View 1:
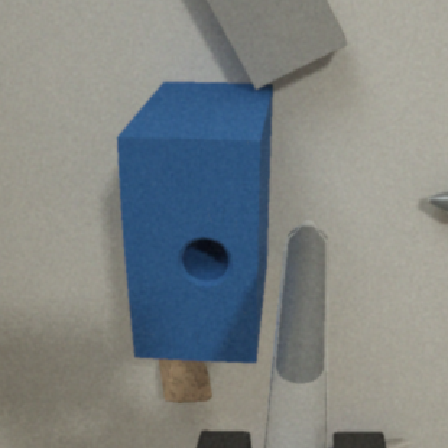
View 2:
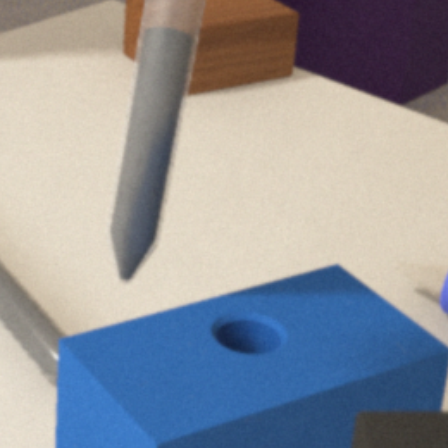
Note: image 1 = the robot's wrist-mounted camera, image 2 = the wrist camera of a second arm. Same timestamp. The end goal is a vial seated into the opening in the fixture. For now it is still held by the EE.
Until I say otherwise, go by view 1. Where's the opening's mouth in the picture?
(205, 262)
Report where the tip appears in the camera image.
(308, 224)
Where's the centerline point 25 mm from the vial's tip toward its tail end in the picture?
(305, 276)
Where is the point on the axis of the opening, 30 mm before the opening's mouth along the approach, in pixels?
(189, 318)
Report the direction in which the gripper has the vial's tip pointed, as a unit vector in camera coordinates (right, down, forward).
[0.00, -0.60, 0.80]
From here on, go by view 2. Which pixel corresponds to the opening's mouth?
(249, 332)
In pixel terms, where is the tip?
(124, 280)
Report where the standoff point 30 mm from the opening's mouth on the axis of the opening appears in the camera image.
(262, 205)
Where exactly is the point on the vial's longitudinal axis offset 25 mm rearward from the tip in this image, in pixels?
(143, 178)
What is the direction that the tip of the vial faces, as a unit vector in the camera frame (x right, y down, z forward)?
[-0.16, 0.91, 0.39]
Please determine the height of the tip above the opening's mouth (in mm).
0.3
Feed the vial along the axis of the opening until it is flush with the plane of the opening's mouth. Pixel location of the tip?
(124, 281)
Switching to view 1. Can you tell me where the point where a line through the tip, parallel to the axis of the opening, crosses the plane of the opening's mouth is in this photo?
(308, 224)
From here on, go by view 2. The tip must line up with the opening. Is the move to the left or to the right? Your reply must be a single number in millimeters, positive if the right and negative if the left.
27.4
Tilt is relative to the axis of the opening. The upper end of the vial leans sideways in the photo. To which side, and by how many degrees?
Right, 6°
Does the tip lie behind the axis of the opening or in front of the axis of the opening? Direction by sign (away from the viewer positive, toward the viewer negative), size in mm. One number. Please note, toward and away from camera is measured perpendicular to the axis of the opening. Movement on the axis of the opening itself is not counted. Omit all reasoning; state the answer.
16.2
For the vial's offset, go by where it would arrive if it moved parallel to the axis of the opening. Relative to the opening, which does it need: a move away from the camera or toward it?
toward
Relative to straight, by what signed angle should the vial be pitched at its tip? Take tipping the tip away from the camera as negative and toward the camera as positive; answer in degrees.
-3°
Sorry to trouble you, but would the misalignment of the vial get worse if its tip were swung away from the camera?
No
